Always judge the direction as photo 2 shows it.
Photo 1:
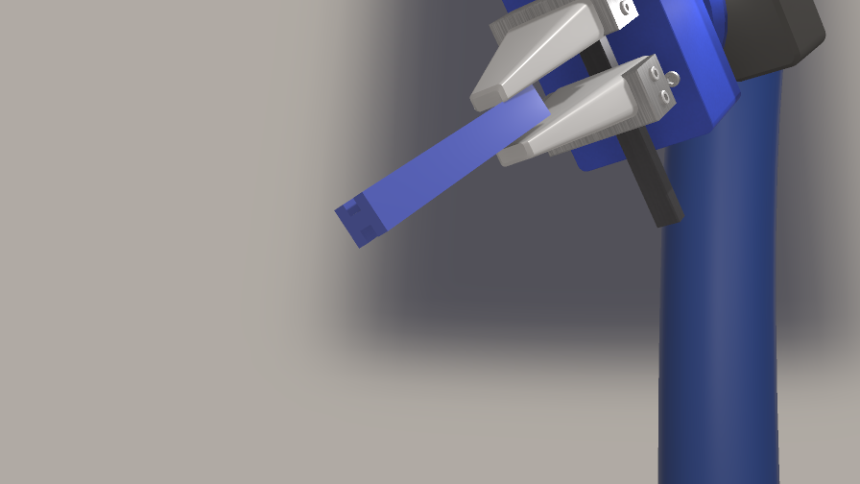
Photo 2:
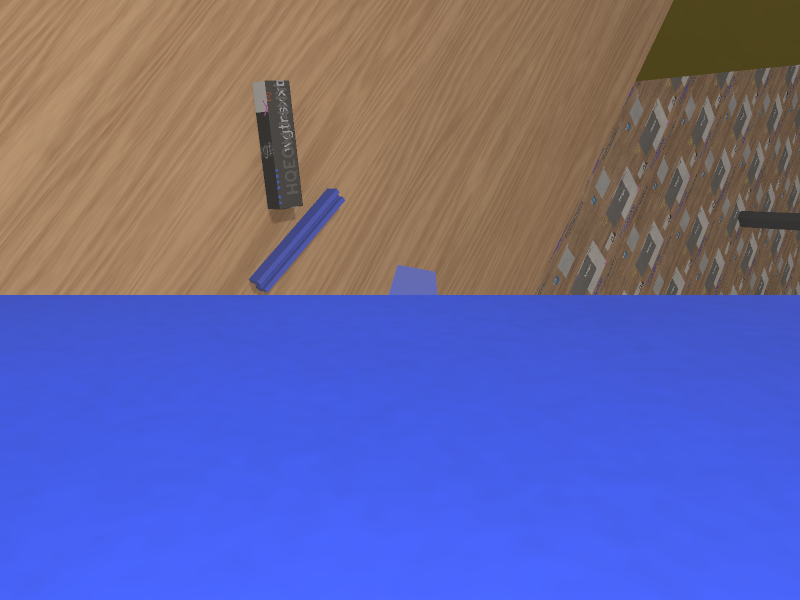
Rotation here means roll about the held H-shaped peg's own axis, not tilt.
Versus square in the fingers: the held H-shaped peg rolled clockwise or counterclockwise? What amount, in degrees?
10° clockwise

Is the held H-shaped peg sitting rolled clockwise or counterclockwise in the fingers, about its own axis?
clockwise

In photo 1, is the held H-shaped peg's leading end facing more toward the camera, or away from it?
toward
